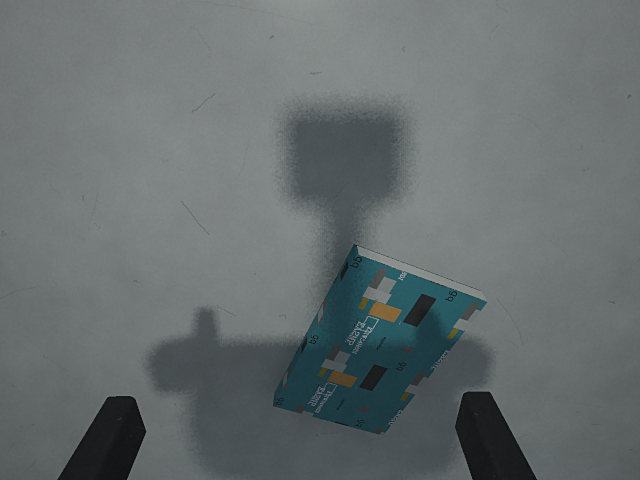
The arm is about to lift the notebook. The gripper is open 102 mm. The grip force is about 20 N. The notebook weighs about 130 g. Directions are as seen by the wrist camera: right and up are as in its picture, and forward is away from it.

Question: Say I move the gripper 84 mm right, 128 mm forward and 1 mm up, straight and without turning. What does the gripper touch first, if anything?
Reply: Nothing

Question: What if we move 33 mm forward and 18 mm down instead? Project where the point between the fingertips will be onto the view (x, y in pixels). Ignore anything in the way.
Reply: (304, 424)

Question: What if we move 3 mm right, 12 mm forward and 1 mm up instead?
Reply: (309, 395)

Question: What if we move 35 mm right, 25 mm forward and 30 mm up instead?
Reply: (394, 307)

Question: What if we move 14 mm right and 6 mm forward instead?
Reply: (342, 405)

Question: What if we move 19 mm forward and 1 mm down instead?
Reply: (302, 394)

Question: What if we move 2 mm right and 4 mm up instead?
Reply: (306, 402)

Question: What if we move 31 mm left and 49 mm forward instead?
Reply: (236, 366)
